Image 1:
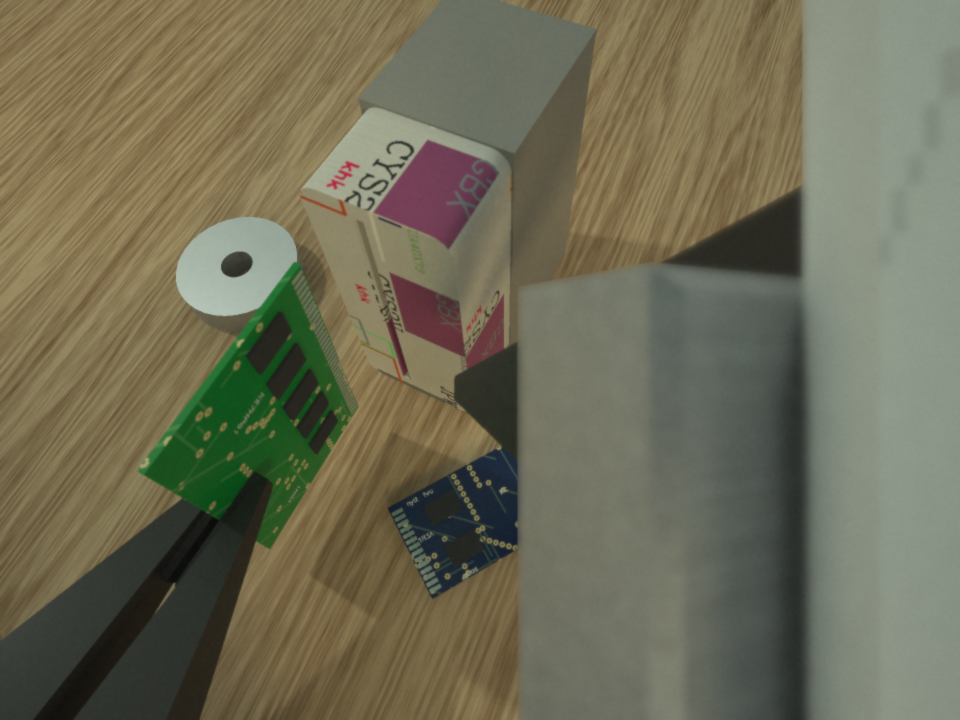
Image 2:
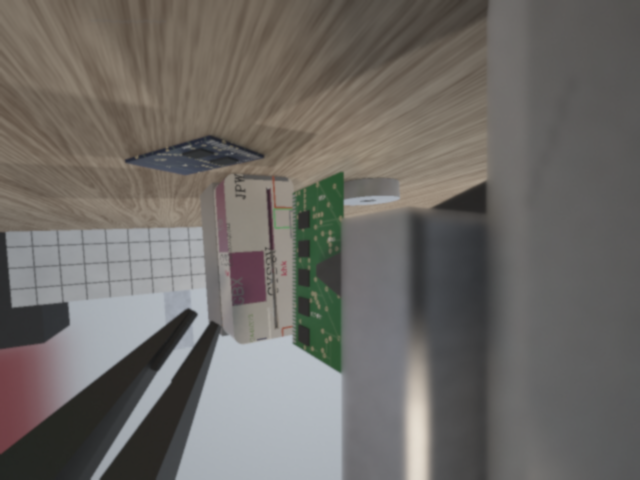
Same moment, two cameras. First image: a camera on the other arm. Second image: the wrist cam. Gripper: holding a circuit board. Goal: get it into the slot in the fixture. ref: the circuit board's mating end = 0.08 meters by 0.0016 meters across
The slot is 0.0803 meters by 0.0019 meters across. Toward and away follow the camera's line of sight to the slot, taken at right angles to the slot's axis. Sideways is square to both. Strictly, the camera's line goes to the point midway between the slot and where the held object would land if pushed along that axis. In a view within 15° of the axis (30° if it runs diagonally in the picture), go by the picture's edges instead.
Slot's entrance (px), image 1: (387, 315)
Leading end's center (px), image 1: (333, 349)
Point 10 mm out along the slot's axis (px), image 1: (368, 343)
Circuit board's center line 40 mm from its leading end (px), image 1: (244, 482)
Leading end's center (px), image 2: (293, 268)
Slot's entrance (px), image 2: (272, 258)
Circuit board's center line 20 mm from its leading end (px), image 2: (310, 269)
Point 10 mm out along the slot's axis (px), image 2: (279, 258)
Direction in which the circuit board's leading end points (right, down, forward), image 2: [-0.47, 0.00, 0.88]
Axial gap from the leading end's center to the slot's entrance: 17.8 mm
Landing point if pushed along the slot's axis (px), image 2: (281, 267)
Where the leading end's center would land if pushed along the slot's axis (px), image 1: (369, 298)

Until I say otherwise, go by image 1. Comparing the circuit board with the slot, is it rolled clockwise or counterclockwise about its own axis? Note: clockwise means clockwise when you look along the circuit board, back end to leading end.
Clockwise

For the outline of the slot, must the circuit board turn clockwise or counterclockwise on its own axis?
Counterclockwise

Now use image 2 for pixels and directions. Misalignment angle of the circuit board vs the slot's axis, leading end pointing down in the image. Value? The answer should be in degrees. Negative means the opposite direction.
0
